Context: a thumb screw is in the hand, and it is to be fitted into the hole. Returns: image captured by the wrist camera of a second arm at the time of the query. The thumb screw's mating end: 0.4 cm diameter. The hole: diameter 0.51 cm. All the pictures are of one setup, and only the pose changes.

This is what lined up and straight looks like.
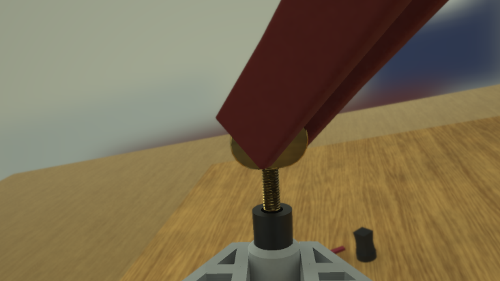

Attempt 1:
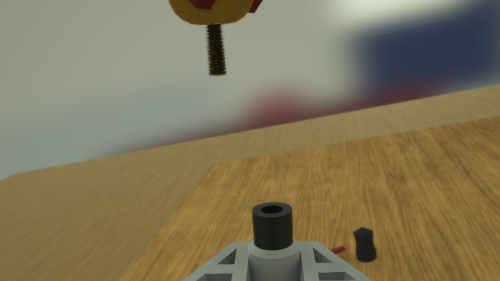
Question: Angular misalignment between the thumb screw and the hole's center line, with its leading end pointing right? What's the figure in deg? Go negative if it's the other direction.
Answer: -0.3
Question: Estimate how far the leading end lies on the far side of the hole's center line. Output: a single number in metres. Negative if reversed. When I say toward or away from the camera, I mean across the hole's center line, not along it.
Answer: 0.0033
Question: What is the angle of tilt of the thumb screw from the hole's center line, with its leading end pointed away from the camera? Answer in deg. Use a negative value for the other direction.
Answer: 4.9
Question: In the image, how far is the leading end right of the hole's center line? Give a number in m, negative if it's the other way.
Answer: -0.0099

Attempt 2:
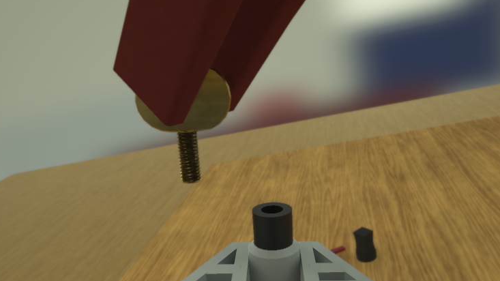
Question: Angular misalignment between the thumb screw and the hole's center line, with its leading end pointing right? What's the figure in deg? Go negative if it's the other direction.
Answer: -1.6
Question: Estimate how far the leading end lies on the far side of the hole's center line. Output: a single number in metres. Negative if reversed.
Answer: -0.0097
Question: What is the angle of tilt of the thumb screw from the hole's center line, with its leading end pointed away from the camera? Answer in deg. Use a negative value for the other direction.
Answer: 1.4
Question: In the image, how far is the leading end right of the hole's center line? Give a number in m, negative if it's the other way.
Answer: -0.0165

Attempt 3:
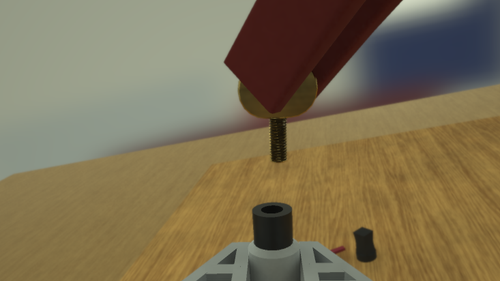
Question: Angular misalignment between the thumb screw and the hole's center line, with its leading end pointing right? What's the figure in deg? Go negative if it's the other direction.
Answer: -1.5
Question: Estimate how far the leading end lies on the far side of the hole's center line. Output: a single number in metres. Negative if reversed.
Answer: 0.0027
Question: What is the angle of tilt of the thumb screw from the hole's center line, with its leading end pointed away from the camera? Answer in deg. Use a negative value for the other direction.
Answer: 2.5
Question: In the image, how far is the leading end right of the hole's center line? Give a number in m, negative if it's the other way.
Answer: 0.0019

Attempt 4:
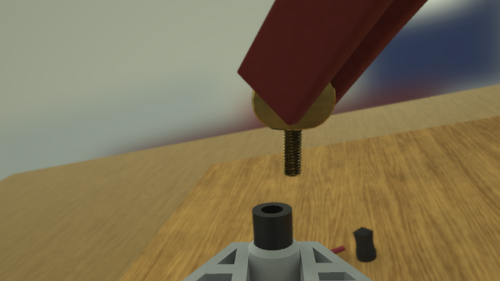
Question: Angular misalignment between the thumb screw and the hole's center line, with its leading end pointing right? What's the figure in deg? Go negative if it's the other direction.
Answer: -2.5
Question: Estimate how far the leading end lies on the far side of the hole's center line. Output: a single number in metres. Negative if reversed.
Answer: -0.0026
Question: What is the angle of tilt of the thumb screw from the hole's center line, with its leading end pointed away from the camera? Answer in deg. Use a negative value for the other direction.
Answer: 1.6
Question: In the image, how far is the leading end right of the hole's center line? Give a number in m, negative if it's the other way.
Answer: 0.0047

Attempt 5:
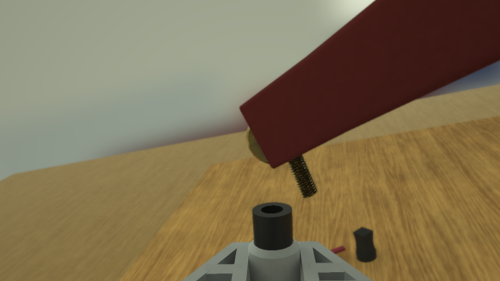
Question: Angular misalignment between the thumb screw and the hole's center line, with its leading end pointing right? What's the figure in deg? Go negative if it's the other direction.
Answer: 21.0
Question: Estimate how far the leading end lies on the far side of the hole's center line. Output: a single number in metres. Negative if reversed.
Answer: 0.0025
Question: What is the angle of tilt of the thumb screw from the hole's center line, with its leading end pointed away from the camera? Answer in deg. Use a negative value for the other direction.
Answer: -1.1
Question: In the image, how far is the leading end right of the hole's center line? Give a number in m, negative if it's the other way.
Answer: 0.0089

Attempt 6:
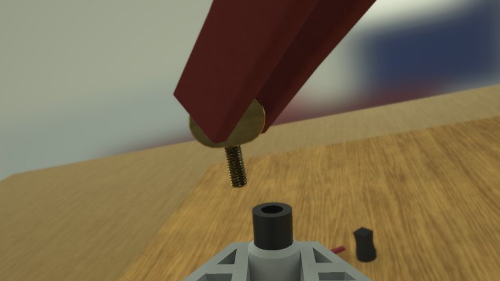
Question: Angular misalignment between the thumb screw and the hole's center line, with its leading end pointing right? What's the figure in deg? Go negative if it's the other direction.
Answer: 6.0
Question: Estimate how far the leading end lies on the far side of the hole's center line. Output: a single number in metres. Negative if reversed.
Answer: 0.0048
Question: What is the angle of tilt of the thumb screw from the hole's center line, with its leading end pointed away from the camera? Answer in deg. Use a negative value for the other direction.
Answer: 2.7
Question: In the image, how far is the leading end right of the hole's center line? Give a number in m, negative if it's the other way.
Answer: -0.0072

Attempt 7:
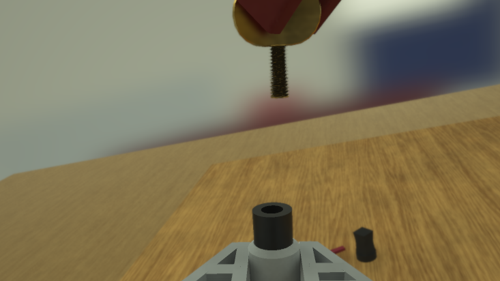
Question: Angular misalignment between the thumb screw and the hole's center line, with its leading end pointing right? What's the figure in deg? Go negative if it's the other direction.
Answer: 0.0
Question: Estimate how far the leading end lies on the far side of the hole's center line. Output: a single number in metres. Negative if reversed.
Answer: -0.0019
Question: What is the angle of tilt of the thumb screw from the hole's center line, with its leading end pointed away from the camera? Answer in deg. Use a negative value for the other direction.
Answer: 0.0
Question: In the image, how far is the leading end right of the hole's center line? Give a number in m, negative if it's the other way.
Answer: 0.0027
